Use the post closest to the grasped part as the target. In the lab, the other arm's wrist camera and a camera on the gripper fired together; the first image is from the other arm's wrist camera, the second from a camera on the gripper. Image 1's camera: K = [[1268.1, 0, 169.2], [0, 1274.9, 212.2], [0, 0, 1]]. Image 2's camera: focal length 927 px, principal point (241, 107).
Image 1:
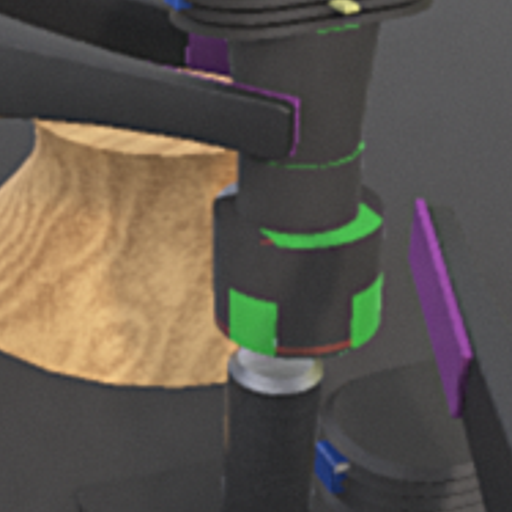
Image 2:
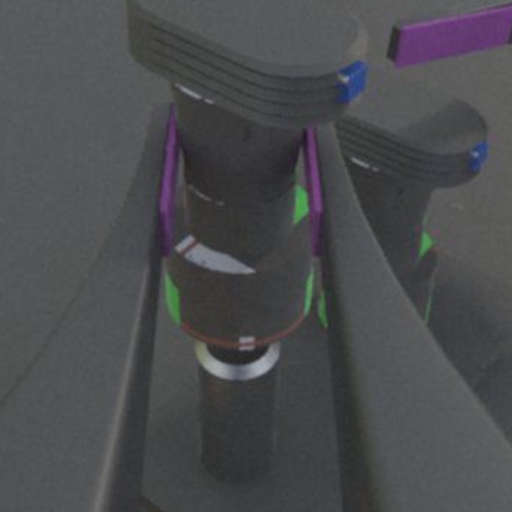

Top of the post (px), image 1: (275, 357)
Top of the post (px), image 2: (237, 339)
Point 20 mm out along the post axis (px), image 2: (237, 258)
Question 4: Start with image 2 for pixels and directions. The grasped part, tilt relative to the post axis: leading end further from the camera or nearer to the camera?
Further
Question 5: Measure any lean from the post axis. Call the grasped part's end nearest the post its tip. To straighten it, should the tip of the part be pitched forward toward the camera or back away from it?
The tip should be pitched forward toward the camera.
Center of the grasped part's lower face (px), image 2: (238, 293)
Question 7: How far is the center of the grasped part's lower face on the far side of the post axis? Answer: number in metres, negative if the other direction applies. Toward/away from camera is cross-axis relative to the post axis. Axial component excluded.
0.0029
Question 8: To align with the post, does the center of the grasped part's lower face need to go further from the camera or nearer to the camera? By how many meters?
Nearer, 0.0029 m
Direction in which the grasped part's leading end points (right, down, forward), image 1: [0.02, 0.90, 0.44]
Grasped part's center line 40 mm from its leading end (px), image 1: (301, 71)
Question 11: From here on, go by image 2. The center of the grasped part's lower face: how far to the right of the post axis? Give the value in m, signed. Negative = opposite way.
0.0001
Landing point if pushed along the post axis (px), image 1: (292, 362)
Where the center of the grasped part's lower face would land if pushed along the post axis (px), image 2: (238, 327)
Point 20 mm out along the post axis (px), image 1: (283, 246)
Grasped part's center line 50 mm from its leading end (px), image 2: (242, 59)
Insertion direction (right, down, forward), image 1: [-0.02, 0.89, 0.46]
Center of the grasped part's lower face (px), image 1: (295, 315)
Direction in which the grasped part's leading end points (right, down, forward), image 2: [-0.01, 0.81, 0.59]
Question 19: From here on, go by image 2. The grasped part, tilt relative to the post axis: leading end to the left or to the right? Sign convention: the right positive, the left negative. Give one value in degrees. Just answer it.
-1
